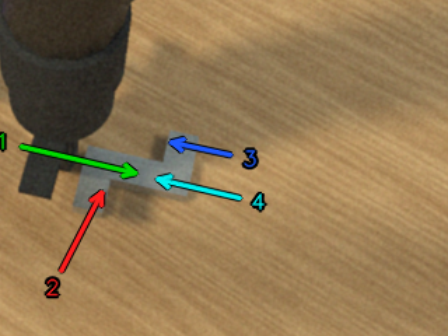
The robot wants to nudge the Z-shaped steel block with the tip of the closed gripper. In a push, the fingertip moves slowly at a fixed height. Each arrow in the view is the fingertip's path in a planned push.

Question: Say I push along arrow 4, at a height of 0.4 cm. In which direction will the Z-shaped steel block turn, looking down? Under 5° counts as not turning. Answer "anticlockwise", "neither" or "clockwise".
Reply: neither
